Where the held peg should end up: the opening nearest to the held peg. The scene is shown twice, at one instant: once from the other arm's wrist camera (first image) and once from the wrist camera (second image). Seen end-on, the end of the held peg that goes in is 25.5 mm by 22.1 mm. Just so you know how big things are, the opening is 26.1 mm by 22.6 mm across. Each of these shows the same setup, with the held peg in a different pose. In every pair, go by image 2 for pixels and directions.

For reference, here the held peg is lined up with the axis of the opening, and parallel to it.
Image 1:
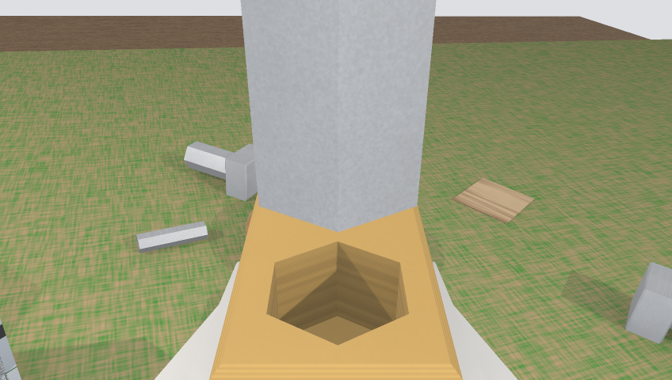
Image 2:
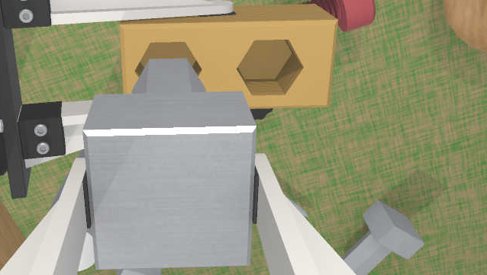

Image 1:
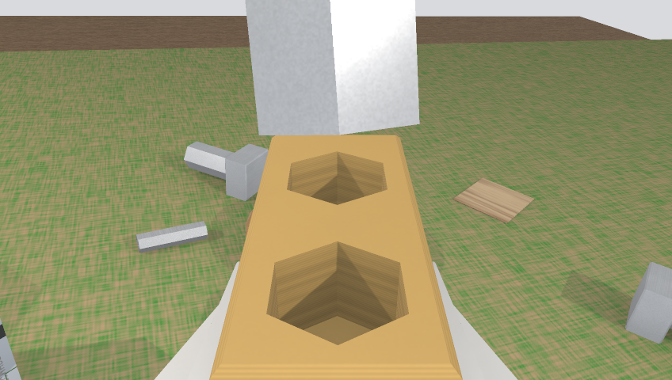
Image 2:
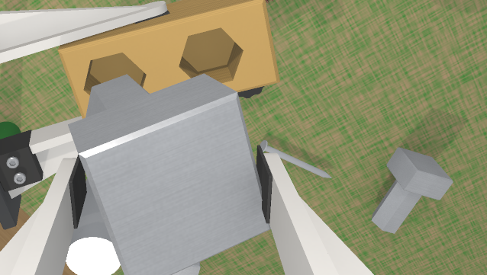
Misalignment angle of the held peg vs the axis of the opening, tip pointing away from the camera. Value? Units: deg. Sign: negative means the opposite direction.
+12
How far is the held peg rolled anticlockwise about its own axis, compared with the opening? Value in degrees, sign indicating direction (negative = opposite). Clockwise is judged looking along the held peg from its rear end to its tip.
+1
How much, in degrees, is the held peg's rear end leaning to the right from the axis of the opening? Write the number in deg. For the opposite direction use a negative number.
+14
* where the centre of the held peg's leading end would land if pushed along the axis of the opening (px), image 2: (124, 80)

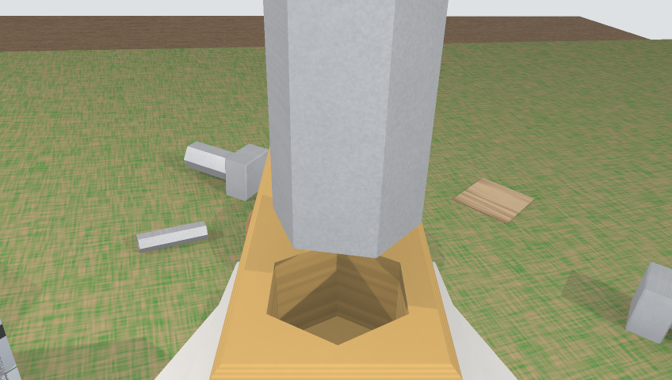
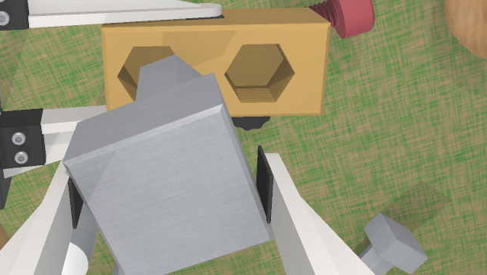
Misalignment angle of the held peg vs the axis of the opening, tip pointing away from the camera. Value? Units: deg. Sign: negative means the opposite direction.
-1
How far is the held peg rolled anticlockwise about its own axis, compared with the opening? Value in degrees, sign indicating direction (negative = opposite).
+20
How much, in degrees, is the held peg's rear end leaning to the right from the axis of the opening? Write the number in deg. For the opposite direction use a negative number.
+1
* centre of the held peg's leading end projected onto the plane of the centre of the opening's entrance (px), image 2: (169, 79)

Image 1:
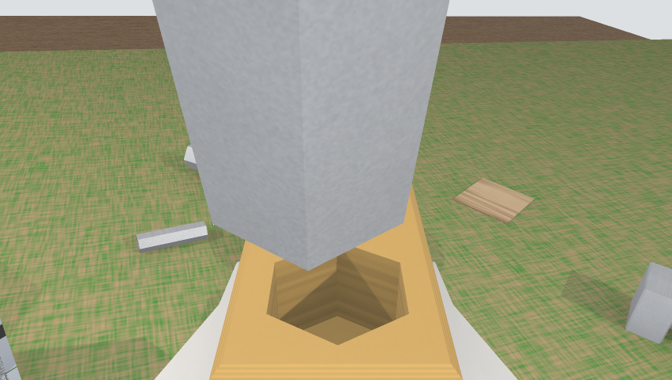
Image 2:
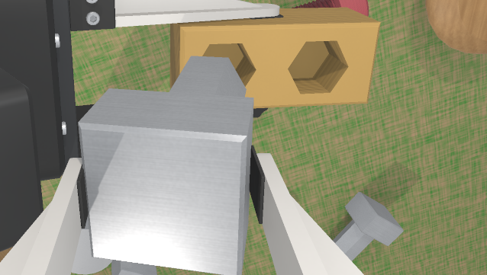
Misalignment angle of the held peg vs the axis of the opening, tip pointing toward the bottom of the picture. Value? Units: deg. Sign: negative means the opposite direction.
-1
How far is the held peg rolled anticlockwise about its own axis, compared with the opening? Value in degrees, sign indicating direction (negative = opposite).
+2
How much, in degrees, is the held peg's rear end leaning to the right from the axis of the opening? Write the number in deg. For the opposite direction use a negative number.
-20
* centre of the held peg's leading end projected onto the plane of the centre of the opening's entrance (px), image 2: (195, 63)
